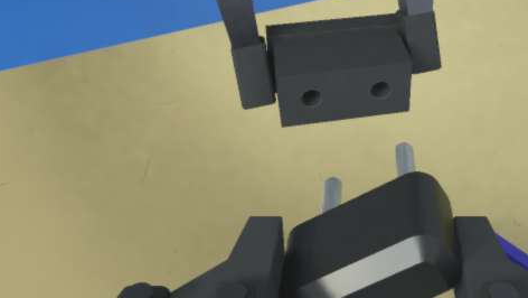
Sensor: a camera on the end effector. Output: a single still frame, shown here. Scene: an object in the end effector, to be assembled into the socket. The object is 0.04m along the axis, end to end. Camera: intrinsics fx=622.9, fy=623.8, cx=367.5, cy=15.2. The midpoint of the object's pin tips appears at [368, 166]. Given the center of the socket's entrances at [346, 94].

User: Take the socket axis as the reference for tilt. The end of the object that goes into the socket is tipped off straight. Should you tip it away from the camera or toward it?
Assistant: toward
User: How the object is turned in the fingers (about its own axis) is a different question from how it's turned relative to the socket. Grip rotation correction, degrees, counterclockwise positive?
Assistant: -30°
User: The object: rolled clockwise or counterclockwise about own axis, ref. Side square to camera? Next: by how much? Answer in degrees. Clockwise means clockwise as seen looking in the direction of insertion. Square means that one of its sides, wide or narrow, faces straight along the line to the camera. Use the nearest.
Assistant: counterclockwise, 30°
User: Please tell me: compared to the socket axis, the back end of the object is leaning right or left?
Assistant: left
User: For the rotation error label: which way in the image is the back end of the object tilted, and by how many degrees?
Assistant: Left, 10°
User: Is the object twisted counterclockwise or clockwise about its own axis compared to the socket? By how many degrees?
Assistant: counterclockwise, 30°
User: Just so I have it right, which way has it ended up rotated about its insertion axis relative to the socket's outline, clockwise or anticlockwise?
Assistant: Anticlockwise
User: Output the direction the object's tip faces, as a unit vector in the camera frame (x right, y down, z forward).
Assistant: [0.00, -0.39, 0.92]
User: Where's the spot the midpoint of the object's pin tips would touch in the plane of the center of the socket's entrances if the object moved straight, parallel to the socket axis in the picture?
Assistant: [346, 94]
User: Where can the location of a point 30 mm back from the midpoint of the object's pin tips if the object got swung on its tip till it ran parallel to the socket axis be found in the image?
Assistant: [400, 275]
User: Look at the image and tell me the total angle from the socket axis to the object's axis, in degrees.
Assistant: 14°
